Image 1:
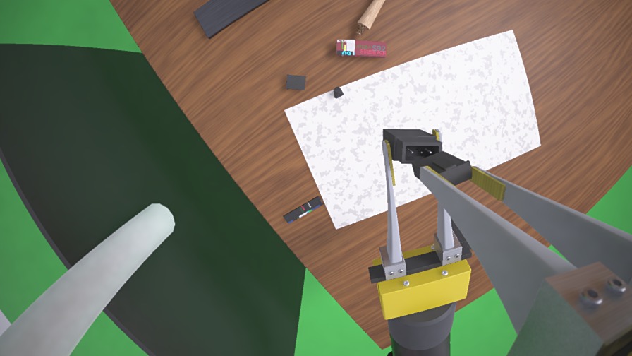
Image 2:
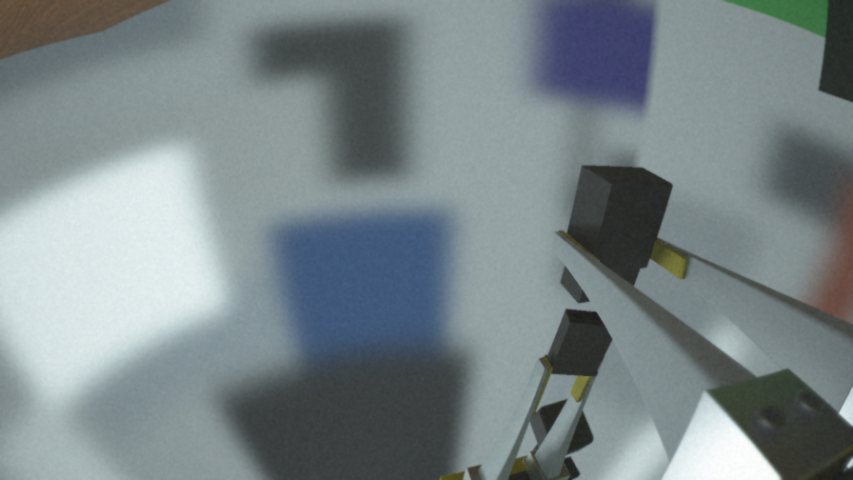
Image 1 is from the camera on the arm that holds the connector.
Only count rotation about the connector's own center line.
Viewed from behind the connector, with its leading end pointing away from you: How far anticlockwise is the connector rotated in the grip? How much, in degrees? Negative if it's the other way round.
+19
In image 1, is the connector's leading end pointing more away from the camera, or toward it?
Away
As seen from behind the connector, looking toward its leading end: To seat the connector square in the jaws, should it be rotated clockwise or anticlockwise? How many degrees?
19° clockwise
